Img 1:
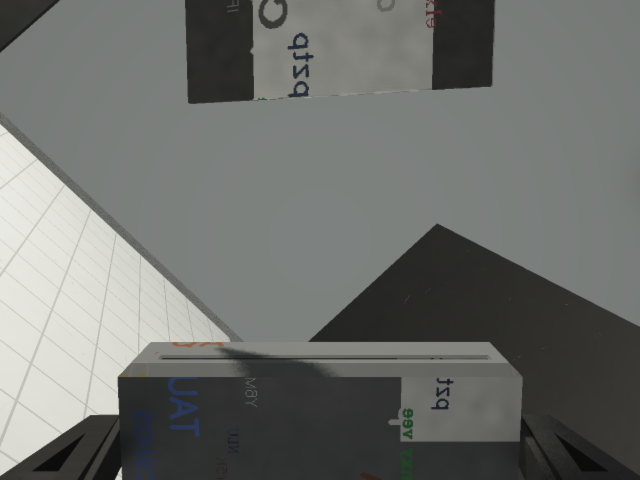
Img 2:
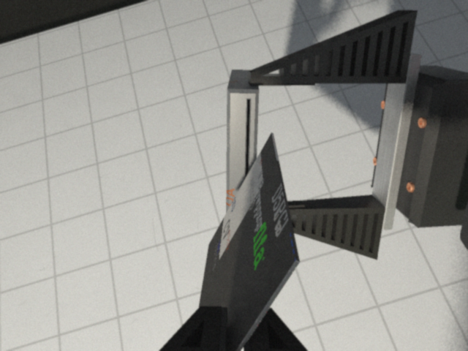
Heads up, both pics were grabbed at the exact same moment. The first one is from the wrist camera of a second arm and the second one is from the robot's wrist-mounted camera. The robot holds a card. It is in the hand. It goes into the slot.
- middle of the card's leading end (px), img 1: [322, 96]
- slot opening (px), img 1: [324, 357]
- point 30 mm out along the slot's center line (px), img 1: [325, 176]
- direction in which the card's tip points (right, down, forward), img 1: [0.00, 0.99, 0.13]
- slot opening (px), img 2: [247, 155]
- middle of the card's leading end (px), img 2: [239, 191]
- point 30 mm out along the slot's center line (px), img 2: [247, 178]
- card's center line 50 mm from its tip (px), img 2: [236, 262]
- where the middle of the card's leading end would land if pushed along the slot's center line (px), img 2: [240, 155]
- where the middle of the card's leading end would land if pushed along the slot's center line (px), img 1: [322, 351]

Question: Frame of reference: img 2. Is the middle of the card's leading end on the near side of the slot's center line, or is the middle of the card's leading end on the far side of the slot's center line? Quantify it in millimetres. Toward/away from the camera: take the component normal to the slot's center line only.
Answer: far side, 0.4 mm

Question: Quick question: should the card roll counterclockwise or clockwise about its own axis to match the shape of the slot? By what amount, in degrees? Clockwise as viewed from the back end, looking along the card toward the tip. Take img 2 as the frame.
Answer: counterclockwise, 26.0 deg

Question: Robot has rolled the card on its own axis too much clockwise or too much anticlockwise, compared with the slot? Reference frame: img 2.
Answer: clockwise

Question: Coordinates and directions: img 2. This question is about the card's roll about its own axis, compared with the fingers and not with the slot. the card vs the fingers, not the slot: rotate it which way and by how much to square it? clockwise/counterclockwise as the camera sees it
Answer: counterclockwise, 26.0°

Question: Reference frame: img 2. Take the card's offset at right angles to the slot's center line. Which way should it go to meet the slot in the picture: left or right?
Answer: Right

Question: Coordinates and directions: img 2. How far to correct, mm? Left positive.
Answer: -3.2 mm

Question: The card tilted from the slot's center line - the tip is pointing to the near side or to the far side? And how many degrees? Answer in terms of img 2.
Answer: 0.0 deg

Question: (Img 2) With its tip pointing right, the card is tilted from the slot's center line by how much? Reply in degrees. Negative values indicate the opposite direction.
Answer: 0.0

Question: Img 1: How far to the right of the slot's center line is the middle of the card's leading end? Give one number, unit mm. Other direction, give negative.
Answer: -0.5
